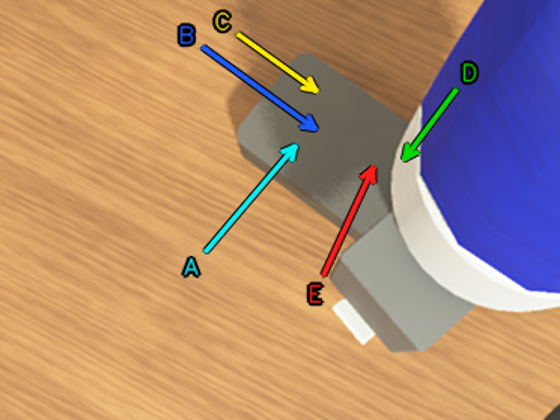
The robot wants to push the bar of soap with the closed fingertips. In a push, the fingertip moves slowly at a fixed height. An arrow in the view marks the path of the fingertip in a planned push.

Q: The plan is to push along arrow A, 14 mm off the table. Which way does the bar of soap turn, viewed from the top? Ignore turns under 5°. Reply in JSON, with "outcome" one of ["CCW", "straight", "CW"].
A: {"outcome": "CW"}
